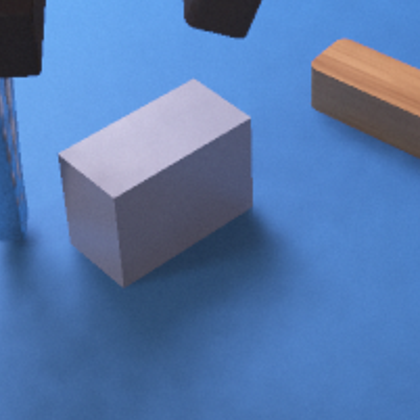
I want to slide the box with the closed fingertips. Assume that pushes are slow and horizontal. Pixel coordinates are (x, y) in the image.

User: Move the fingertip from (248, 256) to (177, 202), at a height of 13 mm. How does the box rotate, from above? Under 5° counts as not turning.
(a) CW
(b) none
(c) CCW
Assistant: c
